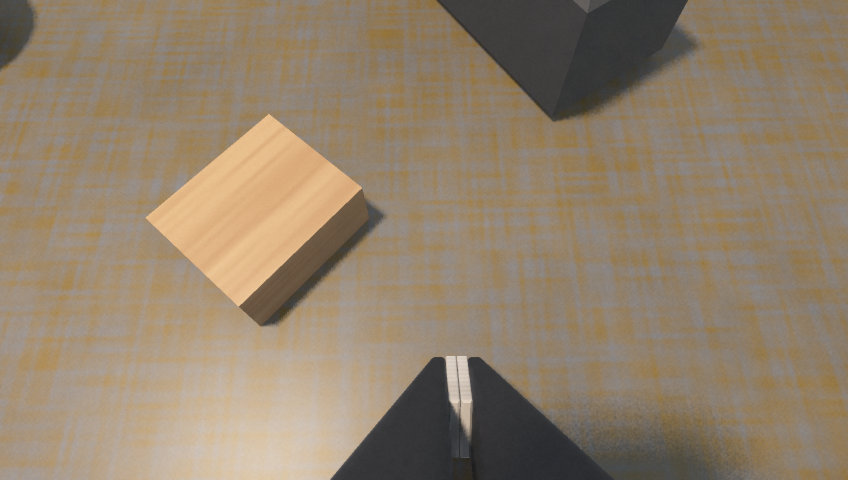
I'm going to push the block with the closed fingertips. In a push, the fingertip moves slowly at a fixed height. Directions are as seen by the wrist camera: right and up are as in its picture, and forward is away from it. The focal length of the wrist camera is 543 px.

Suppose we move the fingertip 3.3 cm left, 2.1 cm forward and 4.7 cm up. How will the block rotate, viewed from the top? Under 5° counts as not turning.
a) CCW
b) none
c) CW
a

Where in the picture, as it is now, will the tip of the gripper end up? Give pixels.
(333, 194)

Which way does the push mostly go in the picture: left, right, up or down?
up

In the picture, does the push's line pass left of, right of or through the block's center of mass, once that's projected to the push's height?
Right of it
